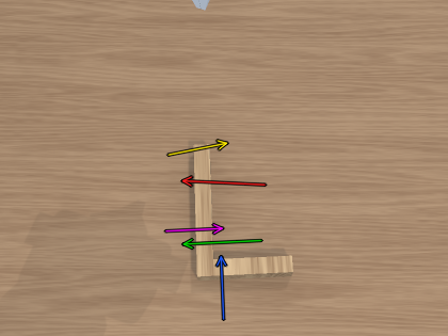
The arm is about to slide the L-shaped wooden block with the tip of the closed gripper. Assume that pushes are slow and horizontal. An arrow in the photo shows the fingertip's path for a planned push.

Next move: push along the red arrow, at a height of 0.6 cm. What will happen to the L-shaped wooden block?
It slides, and turns counterclockwise by about 25° (seen from above).
